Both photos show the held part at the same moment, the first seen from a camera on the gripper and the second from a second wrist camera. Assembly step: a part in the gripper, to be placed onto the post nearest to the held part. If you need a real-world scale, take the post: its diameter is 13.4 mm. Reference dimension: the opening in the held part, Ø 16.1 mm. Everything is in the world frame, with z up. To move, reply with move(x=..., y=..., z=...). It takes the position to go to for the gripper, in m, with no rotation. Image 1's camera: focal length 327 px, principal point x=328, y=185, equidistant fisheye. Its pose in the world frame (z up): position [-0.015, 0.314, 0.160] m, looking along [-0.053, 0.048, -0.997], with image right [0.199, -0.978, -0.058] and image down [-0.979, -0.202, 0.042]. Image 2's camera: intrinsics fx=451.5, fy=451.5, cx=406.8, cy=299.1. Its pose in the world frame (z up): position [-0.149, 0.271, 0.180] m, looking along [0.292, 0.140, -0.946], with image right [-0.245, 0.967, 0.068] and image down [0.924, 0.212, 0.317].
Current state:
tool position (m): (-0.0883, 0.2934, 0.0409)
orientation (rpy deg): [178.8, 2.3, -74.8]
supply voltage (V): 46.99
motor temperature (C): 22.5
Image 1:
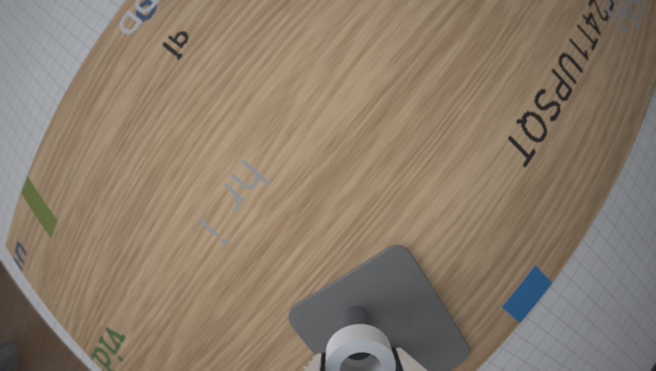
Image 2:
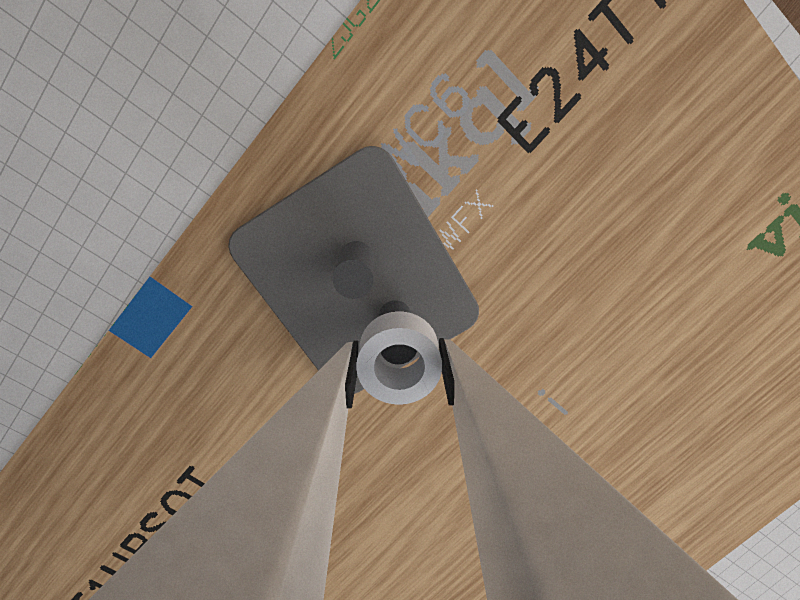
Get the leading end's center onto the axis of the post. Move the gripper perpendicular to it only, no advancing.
move(x=-0.0875, y=0.2937, z=0.0409)
